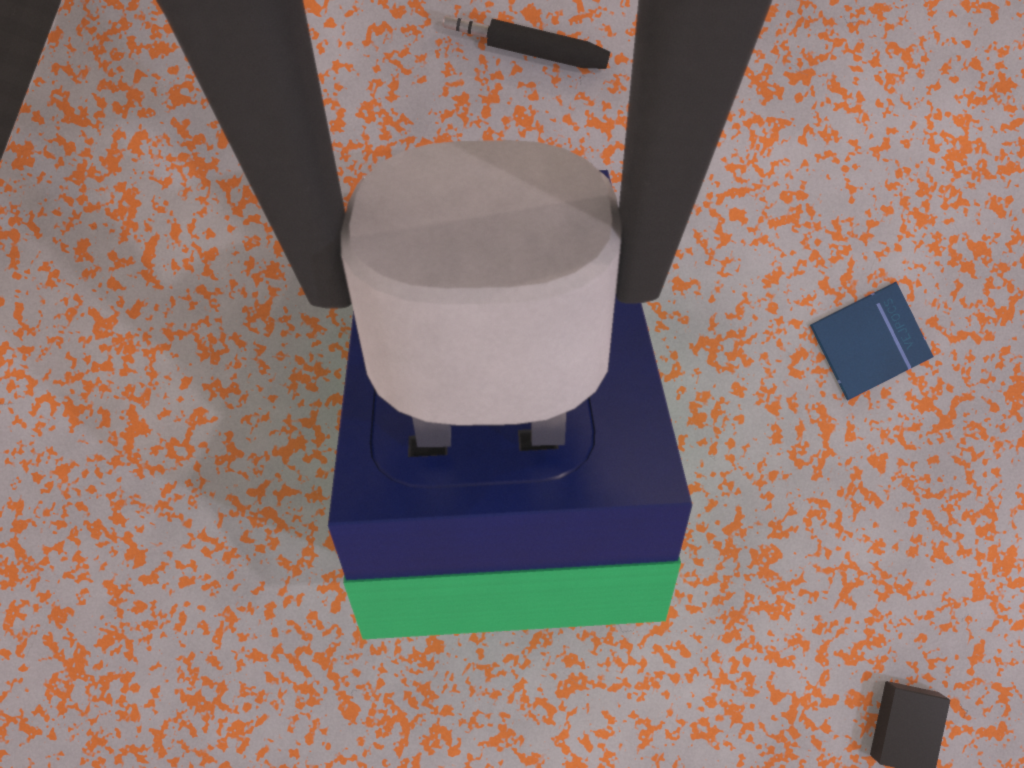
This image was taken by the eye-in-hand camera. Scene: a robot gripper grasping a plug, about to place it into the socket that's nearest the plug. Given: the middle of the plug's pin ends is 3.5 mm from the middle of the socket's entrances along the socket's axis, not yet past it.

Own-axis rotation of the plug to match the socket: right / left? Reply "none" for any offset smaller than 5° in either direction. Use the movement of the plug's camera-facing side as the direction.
none
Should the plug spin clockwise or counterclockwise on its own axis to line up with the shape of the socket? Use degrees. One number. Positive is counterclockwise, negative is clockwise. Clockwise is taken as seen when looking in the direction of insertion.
3
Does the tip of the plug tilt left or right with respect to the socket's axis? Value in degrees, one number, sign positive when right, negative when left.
0
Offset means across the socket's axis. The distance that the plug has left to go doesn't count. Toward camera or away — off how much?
2.3 mm toward the camera.
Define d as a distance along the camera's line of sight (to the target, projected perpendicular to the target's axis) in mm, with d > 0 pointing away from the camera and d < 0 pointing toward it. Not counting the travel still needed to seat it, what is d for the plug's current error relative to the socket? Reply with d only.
-2.3
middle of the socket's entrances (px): (481,407)
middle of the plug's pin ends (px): (491,403)
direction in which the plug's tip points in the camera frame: [0.02, 0.68, 0.74]
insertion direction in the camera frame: [0.02, 0.68, 0.74]
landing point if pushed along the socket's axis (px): (492,414)
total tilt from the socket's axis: 0°
